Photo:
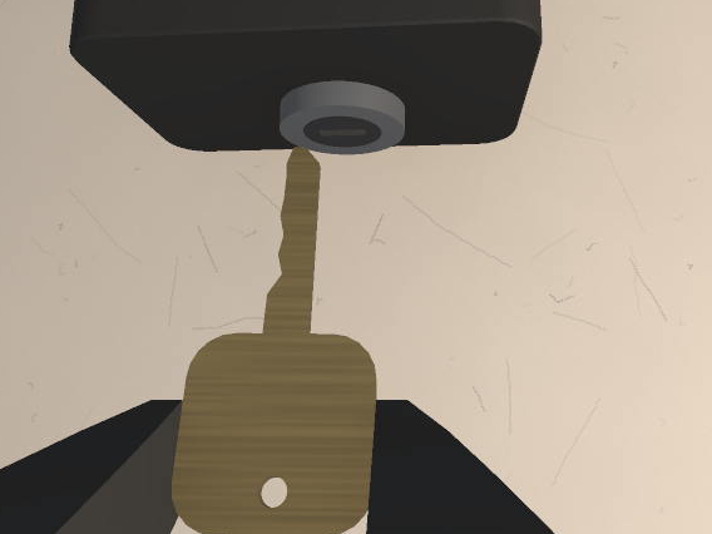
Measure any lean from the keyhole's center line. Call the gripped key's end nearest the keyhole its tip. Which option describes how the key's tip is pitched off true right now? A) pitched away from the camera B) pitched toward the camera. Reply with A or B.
A

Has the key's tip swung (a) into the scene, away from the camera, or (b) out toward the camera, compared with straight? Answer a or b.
a

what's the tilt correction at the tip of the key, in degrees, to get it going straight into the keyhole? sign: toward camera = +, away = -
+11°

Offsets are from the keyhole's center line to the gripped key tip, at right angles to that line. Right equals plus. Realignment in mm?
6.9 mm

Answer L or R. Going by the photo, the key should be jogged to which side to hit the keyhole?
R

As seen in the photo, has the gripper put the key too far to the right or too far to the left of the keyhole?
It has put it too far to the left.

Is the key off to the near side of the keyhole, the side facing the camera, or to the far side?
far

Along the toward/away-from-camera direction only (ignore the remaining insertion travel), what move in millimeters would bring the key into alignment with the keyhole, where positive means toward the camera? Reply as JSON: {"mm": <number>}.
{"mm": 4.5}

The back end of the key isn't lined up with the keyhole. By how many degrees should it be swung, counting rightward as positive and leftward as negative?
+2°

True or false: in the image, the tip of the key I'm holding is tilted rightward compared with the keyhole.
True

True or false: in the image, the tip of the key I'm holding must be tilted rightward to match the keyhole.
False
